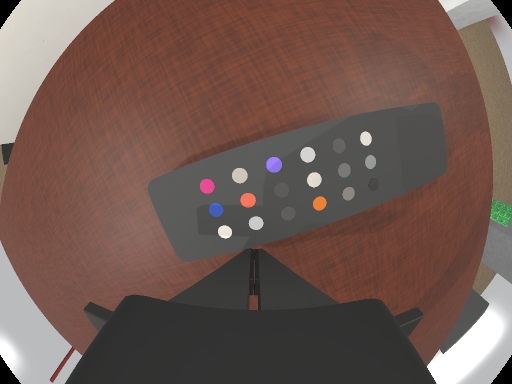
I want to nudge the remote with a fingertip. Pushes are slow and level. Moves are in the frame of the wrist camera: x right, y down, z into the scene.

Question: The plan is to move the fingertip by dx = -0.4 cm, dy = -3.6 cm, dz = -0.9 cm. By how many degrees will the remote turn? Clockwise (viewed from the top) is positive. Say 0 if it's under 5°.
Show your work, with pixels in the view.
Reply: The push goes from (254, 256) to (247, 193).
In the view, it goes mostly up.
The center of mass is at (329, 169).
The push's line passes left of the center of mass.
Pushing up, left of the center of mass, turns it clockwise.
Answer: 17

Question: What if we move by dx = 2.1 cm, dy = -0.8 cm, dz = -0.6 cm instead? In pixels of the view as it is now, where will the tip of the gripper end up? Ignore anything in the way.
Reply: (293, 245)
